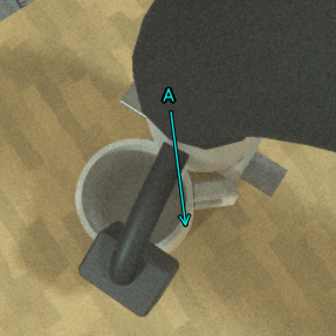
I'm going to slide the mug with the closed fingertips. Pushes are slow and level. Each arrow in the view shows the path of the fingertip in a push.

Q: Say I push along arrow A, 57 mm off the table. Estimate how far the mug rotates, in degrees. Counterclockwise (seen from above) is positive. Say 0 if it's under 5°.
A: -41
